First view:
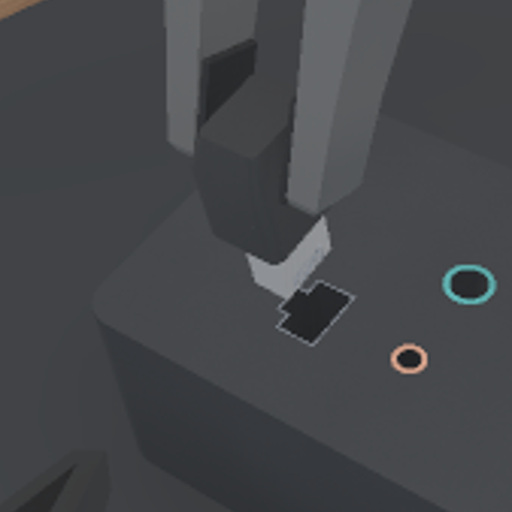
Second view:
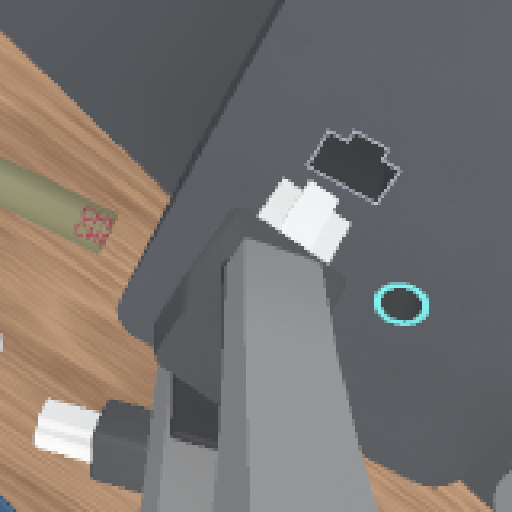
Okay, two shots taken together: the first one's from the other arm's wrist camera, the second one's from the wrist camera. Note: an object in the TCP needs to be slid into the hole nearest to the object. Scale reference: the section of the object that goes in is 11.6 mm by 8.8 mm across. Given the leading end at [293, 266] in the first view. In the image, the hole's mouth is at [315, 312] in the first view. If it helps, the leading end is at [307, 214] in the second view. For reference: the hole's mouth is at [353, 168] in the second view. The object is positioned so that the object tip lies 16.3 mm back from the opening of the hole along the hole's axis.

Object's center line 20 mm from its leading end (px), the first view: [273, 188]
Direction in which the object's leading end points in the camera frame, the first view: [0.06, 0.47, 0.88]
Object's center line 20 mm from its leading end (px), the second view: [259, 291]
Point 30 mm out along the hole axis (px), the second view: [315, 288]
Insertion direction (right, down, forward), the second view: [0.25, -0.64, 0.73]
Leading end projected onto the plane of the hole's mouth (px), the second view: [328, 154]
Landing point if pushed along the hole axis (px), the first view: [300, 329]

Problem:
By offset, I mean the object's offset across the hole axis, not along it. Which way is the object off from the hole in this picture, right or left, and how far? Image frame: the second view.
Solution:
Left, 4.4 mm

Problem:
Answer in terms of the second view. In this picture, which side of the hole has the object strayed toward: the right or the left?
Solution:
It has strayed toward the left.

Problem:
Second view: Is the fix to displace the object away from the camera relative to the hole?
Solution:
Yes

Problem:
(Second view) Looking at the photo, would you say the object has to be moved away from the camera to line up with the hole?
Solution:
Yes

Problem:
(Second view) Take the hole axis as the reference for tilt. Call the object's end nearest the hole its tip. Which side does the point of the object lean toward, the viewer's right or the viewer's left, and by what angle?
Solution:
The viewer's right, 8°

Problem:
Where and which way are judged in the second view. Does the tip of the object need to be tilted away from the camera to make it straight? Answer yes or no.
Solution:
no
